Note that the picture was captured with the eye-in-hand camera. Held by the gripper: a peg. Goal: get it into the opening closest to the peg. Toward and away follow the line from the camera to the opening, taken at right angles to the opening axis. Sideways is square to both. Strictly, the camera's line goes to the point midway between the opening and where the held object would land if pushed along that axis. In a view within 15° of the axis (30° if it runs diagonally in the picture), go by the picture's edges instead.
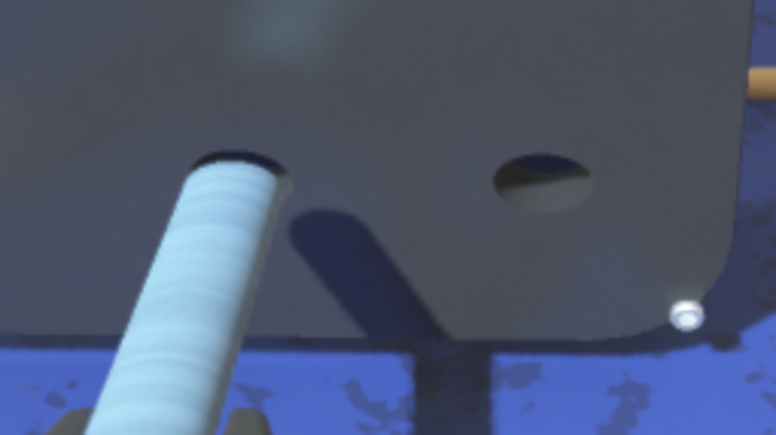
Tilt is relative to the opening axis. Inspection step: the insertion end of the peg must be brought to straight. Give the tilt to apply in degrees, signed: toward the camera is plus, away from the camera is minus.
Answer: 6°
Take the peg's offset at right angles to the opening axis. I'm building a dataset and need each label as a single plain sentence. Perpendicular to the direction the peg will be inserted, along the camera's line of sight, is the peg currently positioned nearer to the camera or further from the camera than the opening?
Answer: It is positioned nearer to the camera.
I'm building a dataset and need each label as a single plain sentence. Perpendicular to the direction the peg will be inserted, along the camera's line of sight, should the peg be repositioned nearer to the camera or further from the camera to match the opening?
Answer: It should be repositioned further from the camera.
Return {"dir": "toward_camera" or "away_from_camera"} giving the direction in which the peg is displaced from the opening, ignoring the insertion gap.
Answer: {"dir": "toward_camera"}
